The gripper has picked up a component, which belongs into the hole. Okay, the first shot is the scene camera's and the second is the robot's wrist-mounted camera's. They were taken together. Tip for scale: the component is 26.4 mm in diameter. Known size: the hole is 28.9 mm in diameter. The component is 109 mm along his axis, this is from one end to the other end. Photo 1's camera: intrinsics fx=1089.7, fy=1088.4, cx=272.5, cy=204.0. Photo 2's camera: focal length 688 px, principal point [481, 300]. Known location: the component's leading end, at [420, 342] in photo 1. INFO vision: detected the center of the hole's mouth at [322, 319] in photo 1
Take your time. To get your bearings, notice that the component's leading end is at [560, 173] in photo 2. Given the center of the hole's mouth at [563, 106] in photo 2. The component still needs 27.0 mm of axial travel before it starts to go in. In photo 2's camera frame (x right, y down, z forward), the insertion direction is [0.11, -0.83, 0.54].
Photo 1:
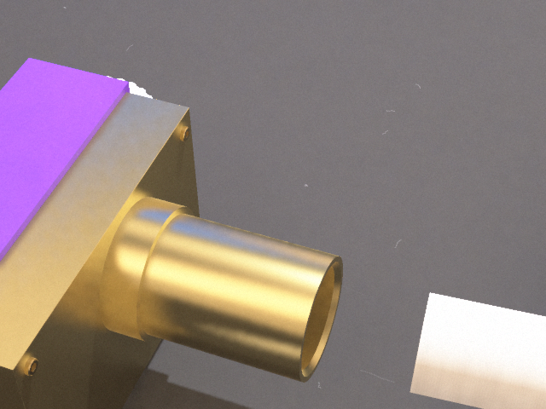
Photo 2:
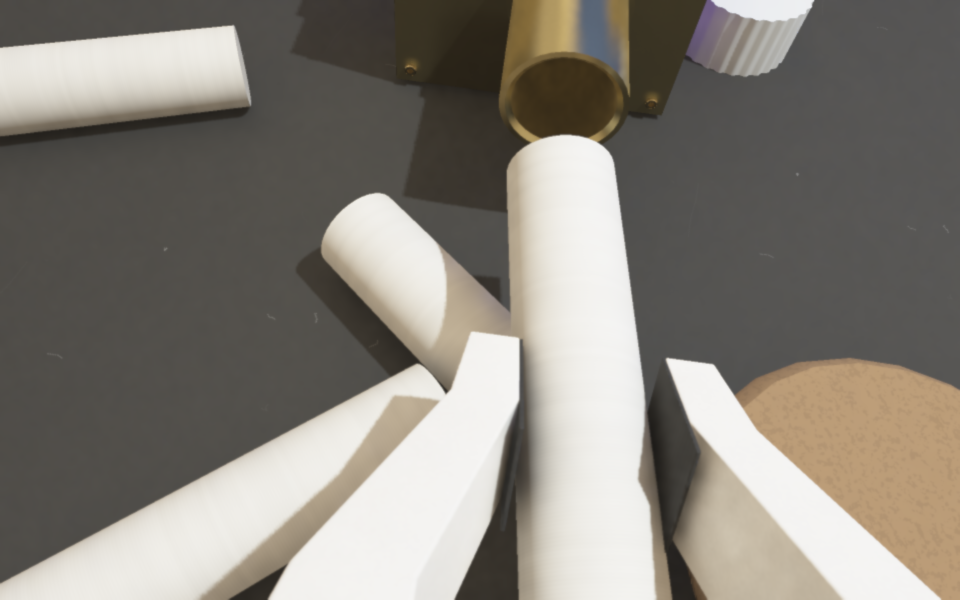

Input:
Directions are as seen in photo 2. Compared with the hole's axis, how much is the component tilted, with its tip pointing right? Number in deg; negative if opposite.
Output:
-6.3

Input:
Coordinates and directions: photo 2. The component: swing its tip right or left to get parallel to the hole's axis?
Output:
Right

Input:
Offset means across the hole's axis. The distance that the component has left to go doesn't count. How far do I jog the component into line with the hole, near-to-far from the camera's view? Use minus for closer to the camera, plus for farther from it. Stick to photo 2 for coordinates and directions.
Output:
+2 mm

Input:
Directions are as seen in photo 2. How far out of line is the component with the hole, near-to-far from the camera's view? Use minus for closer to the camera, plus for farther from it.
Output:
-2 mm

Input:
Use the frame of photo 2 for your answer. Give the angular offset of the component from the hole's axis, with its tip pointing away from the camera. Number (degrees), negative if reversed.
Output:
-2.9

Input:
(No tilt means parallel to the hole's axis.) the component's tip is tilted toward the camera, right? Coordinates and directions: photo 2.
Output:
yes
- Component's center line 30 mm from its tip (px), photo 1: [536, 367]
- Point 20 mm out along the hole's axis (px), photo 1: [393, 340]
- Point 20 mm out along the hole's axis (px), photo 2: [559, 159]
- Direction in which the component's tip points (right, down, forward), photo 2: [0.00, -0.86, 0.51]
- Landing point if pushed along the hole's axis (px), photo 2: [564, 100]
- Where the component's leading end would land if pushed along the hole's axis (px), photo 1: [322, 314]

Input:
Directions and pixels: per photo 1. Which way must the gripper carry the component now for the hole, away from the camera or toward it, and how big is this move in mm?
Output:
Away from the camera, 2 mm.

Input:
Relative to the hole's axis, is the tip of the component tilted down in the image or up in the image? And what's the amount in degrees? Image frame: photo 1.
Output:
Down, 4.1 degrees

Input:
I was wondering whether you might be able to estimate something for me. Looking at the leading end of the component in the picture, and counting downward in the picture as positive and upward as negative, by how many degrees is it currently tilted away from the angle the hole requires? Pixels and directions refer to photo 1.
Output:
+4.1°
